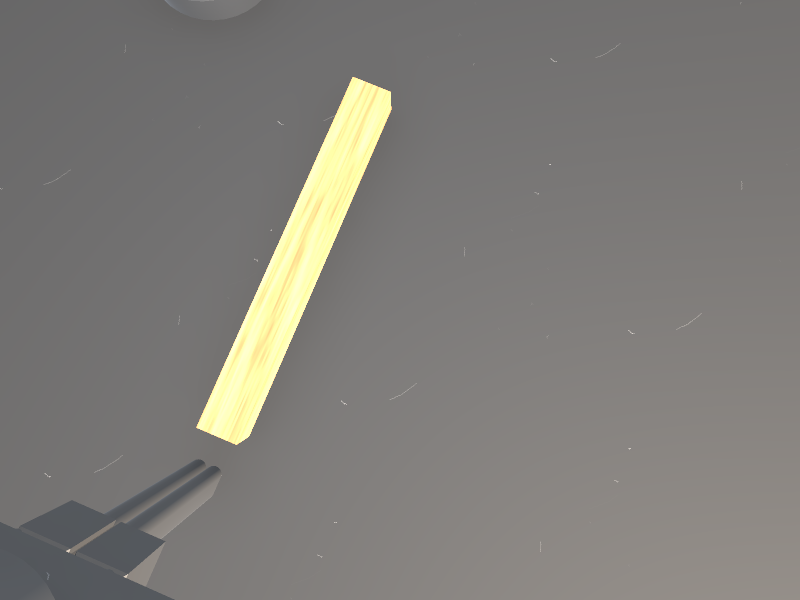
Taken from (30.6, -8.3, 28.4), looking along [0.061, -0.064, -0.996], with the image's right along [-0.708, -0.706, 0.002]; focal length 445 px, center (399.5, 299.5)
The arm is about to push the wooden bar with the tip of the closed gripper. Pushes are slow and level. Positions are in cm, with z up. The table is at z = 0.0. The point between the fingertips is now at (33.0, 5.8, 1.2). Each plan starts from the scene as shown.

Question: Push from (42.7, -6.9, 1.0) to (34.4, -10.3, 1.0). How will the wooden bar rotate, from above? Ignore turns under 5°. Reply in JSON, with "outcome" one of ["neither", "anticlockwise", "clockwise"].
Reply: {"outcome": "clockwise"}

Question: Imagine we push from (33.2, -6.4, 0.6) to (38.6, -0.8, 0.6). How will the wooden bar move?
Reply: It slides, and turns clockwise by about 20° (seen from above).

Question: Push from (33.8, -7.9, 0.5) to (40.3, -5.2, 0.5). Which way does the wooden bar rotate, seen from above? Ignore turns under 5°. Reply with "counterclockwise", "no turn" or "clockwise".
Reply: clockwise

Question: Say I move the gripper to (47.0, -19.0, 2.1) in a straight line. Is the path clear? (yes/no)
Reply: no

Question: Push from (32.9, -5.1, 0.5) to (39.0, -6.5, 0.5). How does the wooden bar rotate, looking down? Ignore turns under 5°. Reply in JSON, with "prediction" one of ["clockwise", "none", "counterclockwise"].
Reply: {"prediction": "clockwise"}

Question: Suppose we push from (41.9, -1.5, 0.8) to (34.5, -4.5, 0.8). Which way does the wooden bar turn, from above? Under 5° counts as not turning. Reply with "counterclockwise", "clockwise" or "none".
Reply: counterclockwise

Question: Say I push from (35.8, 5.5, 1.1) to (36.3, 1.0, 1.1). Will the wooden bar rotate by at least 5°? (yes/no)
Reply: no

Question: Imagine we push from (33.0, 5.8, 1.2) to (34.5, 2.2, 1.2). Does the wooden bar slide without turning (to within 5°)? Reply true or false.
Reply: true

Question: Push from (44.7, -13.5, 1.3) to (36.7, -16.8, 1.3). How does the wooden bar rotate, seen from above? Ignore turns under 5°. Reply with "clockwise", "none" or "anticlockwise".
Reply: clockwise

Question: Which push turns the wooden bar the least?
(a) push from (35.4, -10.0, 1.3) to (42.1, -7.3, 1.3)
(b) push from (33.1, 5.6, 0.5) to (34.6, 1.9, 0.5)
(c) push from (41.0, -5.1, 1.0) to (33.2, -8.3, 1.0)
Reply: (b)
